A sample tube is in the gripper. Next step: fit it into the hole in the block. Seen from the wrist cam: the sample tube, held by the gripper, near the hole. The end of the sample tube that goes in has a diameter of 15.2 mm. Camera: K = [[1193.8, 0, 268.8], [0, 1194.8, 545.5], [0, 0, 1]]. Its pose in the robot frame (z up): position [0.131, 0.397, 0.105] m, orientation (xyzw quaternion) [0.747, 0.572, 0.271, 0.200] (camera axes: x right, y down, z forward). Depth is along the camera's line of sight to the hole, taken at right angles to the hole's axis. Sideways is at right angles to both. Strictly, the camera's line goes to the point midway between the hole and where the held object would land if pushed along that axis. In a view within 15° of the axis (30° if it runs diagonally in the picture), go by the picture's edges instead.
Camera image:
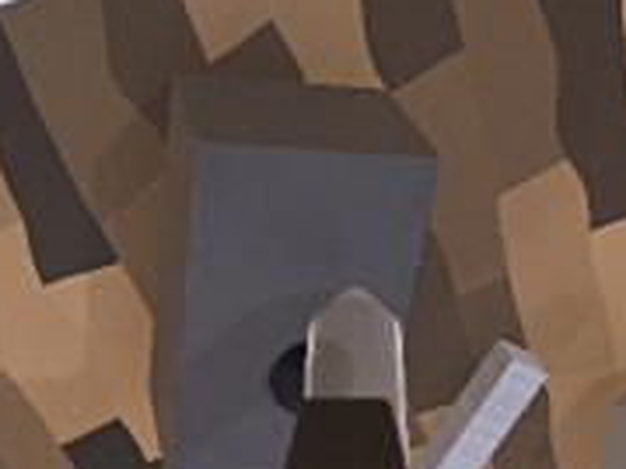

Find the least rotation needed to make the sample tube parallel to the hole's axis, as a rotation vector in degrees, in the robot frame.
[-14, -1, 0]

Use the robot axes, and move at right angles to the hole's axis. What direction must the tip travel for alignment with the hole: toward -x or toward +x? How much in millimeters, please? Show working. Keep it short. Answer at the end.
Move to the right ≈ -13.0 mm, along [-0.21, 0.98, 0.00]
Move away from the viewer ≈ 17.5 mm, along [0.98, 0.21, 0.00]
x: -13.0 × -0.21 + 17.5 × 0.98 = 19.9 mm
Answer: +x, 19.9 mm

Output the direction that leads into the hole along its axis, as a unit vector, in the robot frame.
[0.00, 0.00, -1.00]

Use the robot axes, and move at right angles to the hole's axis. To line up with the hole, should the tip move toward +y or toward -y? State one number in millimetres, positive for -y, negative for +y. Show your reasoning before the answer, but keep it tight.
Move to the right ≈ -13.0 mm, along [-0.21, 0.98, 0.00]
Move away from the viewer ≈ 17.5 mm, along [0.98, 0.21, 0.00]
y: -13.0 × 0.98 + 17.5 × 0.21 = -9.1 mm
Answer: +9.1

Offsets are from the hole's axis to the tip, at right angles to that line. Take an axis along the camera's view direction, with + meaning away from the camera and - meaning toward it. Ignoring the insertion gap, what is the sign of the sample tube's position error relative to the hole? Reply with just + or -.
-

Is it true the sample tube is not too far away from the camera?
Yes

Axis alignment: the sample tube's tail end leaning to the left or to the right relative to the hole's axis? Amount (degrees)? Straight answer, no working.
left, 13 deg

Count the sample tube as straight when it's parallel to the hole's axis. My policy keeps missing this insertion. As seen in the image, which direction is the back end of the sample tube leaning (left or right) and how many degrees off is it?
Left, 13 degrees

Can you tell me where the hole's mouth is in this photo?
[313, 382]

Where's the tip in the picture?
[354, 296]

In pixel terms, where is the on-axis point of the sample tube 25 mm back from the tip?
[354, 377]

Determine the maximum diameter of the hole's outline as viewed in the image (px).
88 px

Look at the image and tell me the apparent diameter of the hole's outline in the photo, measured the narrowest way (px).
74 px

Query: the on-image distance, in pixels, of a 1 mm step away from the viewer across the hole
4.5

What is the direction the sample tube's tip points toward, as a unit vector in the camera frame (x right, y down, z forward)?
[0.05, -0.66, 0.75]

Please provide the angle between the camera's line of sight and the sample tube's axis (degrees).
30 deg

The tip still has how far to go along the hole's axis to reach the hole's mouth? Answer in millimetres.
7.8 mm

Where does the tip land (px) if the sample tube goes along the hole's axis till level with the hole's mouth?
[344, 276]
